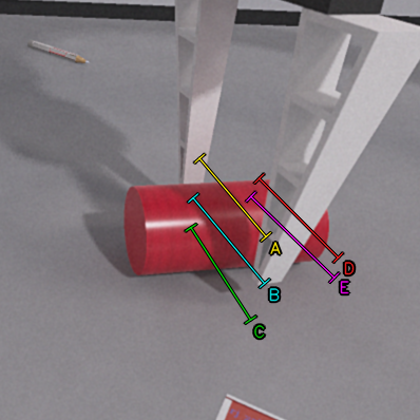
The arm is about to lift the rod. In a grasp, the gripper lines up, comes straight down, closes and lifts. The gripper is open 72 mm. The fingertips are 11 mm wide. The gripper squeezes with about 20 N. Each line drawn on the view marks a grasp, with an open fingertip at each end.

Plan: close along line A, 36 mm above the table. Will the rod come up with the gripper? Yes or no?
No
